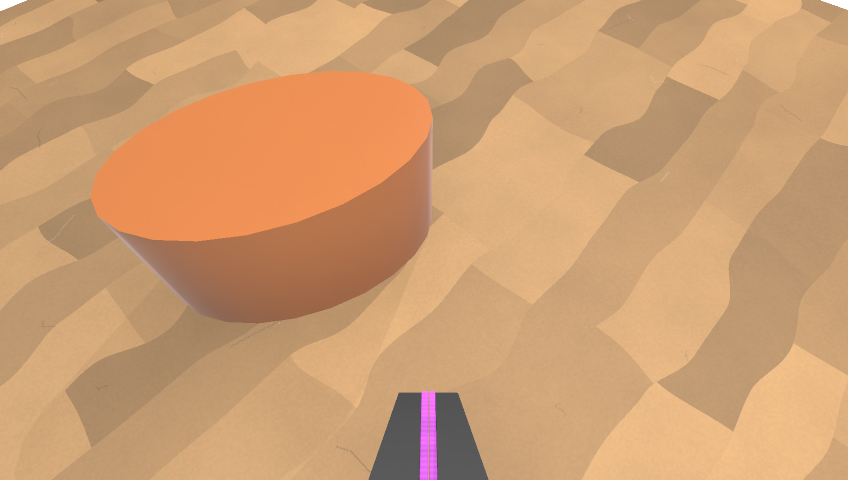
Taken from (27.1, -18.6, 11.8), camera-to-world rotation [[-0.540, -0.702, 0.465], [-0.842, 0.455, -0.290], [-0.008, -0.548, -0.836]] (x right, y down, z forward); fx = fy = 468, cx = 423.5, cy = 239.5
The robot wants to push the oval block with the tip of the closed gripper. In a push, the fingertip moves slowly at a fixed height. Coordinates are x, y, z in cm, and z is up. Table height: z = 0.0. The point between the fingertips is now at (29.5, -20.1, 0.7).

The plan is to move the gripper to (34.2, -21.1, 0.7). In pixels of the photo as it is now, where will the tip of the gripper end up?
(368, 237)

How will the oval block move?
It slides, and turns counterclockwise by about 15° (seen from above).
